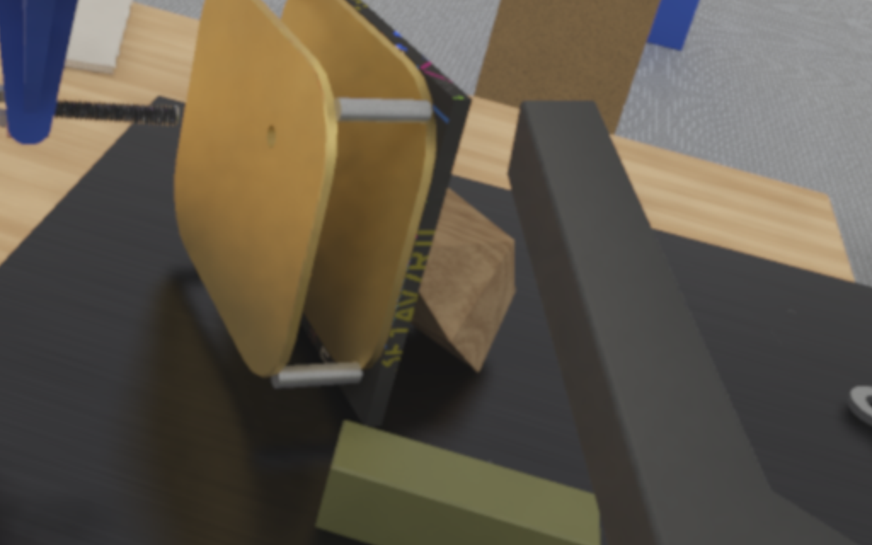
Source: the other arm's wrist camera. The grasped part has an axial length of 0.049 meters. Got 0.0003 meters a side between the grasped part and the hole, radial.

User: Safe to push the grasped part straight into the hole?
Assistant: No. Swing the grasped part's back end 2° toward the bottom of the picture and 6° toward the viewer, pivoting on its leading end. Shift the grasped part 4.5 mm toward the bottom of the picture and 9.4 mm toward the viewer. Then push it straight in.
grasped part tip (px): (176, 116)
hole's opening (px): (271, 136)
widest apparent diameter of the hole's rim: 23 px
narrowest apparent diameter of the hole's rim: 9 px
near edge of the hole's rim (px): (275, 136)
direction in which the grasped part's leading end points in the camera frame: [0.97, 0.05, 0.25]

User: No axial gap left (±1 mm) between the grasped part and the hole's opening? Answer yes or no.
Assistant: no
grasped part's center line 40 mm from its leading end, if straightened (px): (8, 112)
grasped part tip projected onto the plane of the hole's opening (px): (256, 117)
